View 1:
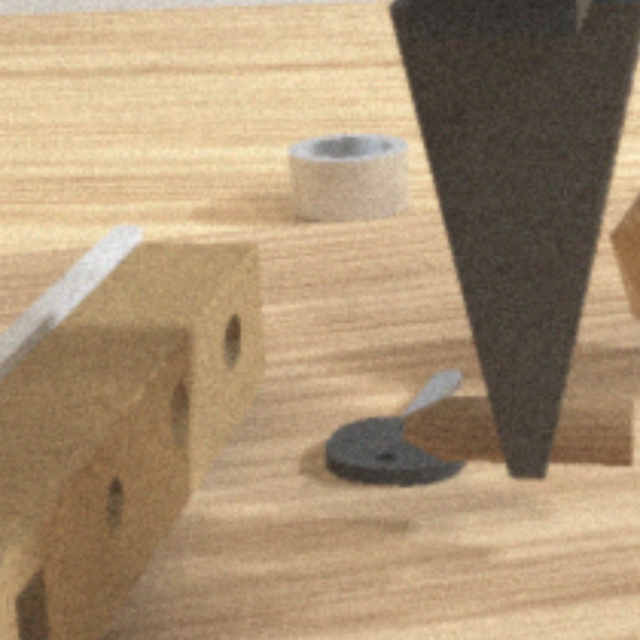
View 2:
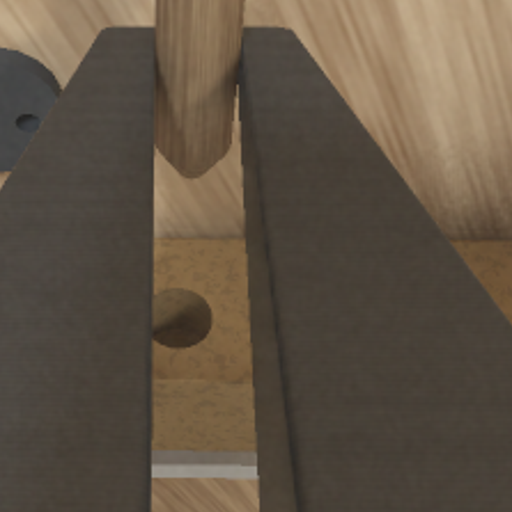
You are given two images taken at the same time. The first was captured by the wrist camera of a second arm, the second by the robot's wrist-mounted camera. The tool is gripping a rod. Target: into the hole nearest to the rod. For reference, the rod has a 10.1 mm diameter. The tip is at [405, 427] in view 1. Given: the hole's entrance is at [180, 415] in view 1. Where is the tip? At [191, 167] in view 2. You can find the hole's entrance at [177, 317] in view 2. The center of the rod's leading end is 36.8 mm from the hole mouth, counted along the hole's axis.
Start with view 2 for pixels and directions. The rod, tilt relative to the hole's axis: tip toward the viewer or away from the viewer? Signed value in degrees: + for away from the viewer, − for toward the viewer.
1

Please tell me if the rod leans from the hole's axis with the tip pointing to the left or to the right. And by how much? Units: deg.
0°

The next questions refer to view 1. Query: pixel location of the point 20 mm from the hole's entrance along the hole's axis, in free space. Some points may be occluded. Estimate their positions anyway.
[301, 419]

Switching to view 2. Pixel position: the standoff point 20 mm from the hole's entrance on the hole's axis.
[180, 243]

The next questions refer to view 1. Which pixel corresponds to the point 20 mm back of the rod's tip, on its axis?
[535, 430]

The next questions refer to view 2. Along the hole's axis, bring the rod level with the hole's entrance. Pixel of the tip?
[185, 316]

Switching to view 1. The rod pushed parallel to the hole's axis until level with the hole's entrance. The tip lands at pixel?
[178, 420]

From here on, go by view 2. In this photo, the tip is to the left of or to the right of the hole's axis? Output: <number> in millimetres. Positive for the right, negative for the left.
1

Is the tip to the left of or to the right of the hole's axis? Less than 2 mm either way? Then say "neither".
neither

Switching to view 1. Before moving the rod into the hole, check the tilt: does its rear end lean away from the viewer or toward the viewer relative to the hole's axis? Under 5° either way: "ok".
ok
